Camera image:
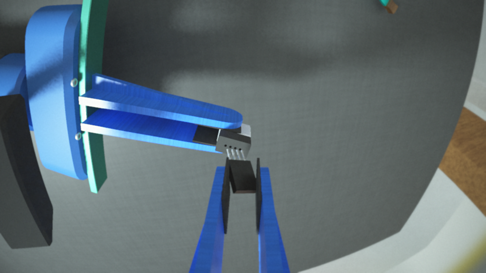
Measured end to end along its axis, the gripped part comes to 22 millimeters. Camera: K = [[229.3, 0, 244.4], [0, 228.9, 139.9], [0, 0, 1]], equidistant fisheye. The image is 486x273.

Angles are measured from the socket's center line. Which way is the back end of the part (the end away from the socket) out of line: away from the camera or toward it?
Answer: Away from the camera
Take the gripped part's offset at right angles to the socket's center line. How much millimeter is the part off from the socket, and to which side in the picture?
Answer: 1.0 mm to the right
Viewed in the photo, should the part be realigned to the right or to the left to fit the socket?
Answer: Left
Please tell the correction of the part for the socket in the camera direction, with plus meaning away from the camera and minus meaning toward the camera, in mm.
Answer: +2.5 mm
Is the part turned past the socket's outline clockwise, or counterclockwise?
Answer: clockwise
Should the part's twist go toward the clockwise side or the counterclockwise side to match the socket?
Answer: counterclockwise
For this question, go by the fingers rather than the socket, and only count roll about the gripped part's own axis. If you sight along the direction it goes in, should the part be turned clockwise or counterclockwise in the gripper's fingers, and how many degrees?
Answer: Counterclockwise, 27 degrees
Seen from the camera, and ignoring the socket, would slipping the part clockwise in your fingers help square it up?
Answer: No
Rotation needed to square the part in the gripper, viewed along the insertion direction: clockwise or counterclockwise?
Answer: Counterclockwise
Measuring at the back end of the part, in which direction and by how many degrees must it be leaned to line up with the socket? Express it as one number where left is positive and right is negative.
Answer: +16°
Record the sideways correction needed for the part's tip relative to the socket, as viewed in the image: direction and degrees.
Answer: Right, 16°
